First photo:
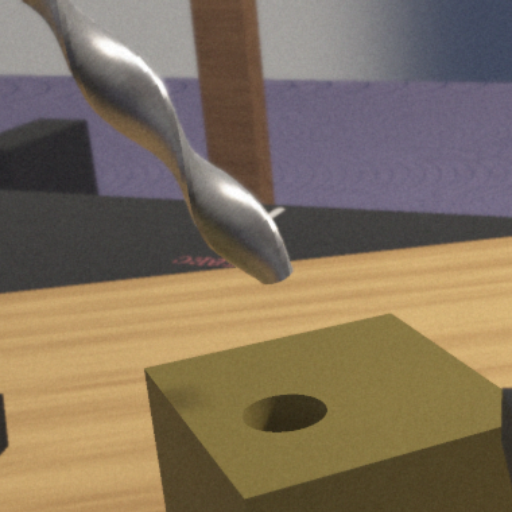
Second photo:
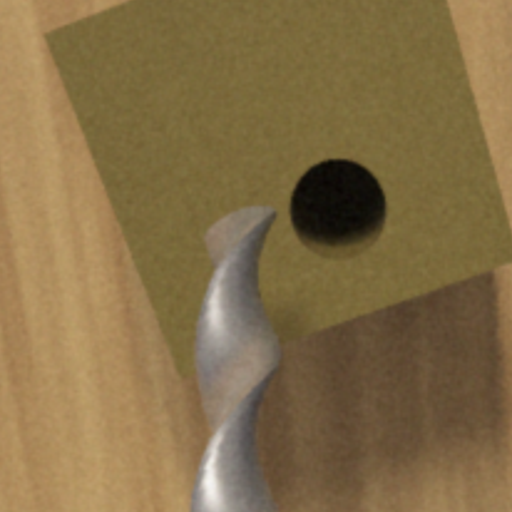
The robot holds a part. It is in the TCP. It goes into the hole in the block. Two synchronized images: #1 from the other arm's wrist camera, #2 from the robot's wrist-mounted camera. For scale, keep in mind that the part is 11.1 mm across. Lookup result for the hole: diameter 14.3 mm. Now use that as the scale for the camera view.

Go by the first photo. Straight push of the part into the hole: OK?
Not yet. Tilt the part's back end 32.6° to the right, pivoting on its leading end. Shift the part 13.1 mm nearer to the camera. Then guide it straight in.
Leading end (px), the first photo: (275, 274)
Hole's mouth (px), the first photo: (284, 412)
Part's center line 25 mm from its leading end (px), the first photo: (180, 158)
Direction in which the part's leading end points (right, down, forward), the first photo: [0.56, 0.70, 0.44]
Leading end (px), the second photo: (240, 226)
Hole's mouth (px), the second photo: (338, 210)
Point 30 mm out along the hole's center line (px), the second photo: (336, 245)
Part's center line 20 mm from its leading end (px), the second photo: (238, 335)
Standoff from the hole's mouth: 19.8 mm
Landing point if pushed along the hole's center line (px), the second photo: (249, 204)
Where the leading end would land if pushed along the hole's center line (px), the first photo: (285, 380)

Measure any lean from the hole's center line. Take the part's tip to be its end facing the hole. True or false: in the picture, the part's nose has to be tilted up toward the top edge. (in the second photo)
False

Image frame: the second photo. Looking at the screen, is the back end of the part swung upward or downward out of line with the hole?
downward
